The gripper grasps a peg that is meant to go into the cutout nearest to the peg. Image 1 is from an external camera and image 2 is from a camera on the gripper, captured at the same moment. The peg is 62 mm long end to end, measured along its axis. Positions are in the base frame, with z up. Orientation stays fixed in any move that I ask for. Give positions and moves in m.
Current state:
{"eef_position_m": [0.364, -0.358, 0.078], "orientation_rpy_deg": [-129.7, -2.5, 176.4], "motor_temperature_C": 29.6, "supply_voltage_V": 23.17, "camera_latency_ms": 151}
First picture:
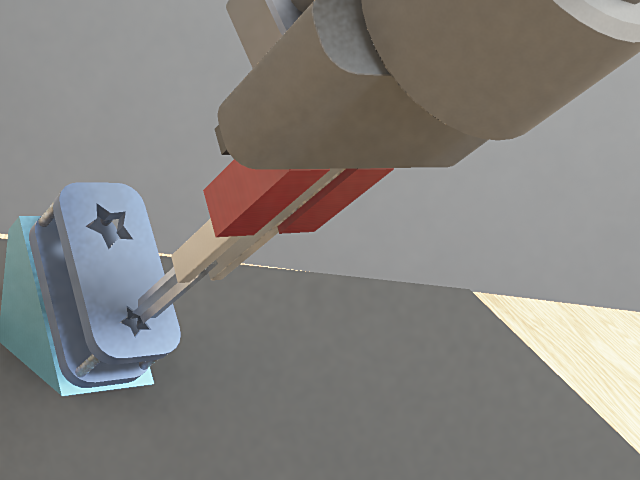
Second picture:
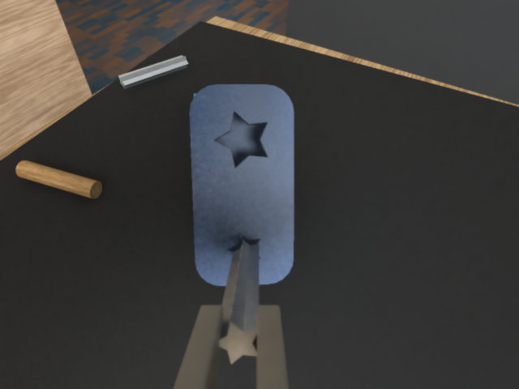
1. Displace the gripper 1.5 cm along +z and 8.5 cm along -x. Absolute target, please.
[0.279, -0.358, 0.093]
